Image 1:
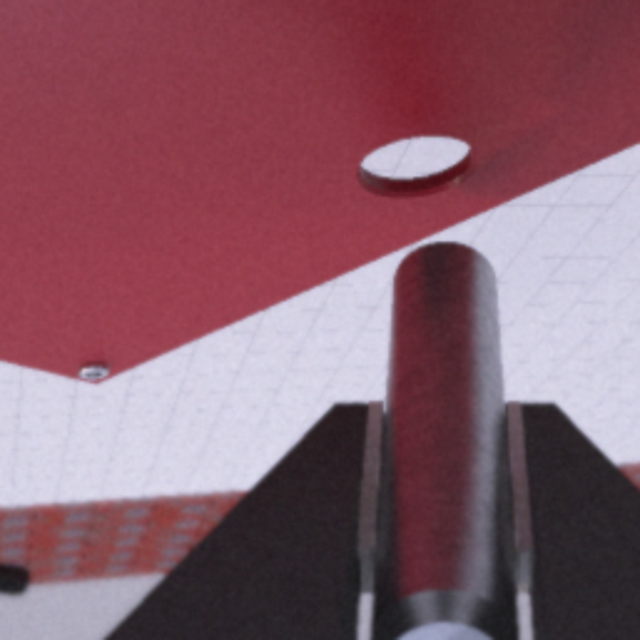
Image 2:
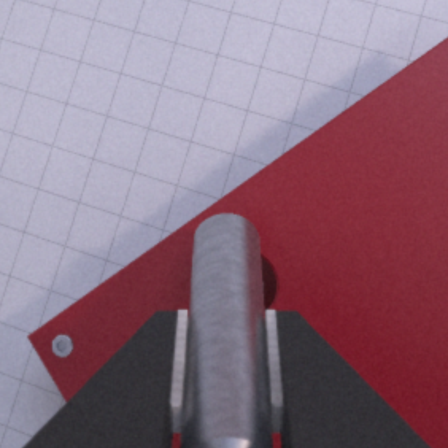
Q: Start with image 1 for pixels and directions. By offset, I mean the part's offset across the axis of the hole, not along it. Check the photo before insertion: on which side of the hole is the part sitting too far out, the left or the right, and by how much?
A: The right, 1.1 mm
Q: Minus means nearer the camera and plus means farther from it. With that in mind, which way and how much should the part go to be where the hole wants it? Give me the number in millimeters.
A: -9.4 mm
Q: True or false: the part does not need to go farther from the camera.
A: True
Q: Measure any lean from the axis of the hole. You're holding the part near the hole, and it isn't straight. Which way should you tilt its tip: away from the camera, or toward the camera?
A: toward
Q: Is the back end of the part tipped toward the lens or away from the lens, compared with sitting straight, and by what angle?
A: Toward the lens, 33°
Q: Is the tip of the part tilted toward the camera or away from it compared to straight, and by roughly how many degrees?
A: Away from the camera, 33°
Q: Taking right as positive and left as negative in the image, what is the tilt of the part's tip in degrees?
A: 5°
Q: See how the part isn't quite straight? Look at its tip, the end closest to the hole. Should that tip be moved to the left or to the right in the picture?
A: Left
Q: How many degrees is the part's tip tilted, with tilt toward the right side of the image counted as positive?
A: 5°
